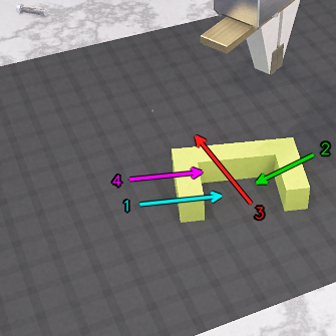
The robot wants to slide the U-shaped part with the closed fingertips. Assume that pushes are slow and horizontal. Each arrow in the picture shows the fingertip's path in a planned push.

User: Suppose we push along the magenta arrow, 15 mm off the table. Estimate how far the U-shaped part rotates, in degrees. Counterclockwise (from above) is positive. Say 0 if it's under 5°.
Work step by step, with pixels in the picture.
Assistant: The push goes from [130, 179] to [200, 172].
In the picture, it goes mostly right.
The center of mass is at [237, 172].
The push's line passes through the center of mass.
Pushing right, through the center of mass, slides it with almost no turn.
Answer: 0
